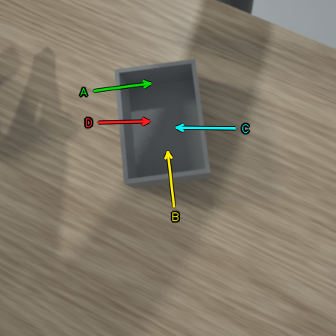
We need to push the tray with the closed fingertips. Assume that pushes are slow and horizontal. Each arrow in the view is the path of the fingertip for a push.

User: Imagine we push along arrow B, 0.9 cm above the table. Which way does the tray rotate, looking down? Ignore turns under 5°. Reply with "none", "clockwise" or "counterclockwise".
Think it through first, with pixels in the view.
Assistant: The push goes from [173, 206] to [167, 152].
In the view, it goes mostly up.
The center of mass is at [164, 126].
The push's line passes through the center of mass.
Pushing up, through the center of mass, slides it with almost no turn.
Answer: none
